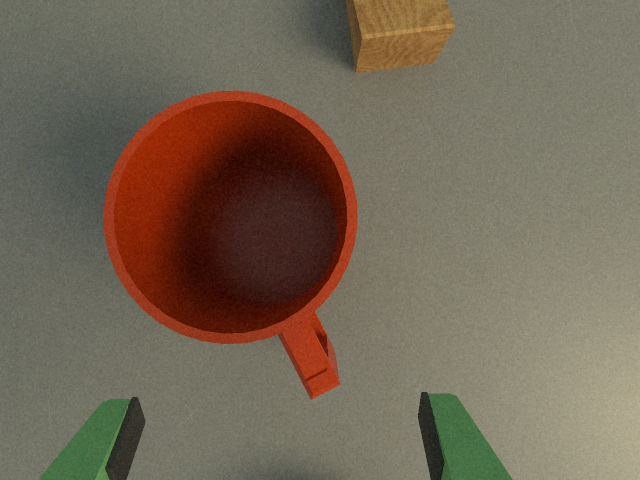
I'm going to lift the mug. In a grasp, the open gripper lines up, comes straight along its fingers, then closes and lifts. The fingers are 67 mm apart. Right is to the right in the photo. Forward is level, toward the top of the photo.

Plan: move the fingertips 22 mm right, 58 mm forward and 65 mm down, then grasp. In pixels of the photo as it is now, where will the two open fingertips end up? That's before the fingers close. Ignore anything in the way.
(264, 201) and (442, 198)

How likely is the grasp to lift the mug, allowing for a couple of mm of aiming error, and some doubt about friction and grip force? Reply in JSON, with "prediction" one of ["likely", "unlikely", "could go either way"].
{"prediction": "likely"}
